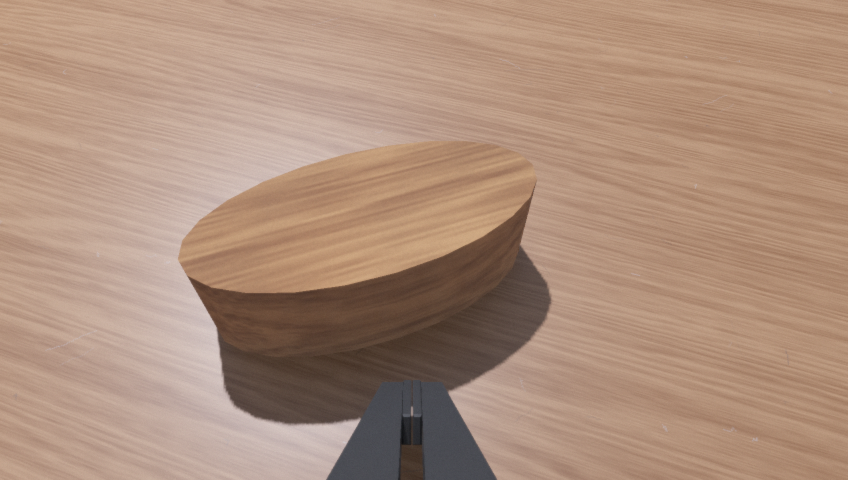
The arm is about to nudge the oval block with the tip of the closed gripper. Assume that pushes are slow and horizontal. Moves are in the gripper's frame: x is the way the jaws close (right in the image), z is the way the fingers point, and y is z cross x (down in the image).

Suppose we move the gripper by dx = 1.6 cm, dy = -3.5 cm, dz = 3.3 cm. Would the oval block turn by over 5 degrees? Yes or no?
Yes

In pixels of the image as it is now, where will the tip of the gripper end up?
(462, 250)

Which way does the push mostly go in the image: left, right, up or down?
up

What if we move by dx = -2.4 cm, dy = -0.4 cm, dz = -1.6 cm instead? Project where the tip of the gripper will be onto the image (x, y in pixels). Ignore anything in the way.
(313, 403)

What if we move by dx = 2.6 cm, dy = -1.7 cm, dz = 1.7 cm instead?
(499, 317)

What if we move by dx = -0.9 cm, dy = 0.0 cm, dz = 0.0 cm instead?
(379, 393)

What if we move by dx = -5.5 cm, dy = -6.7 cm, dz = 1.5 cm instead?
(216, 145)
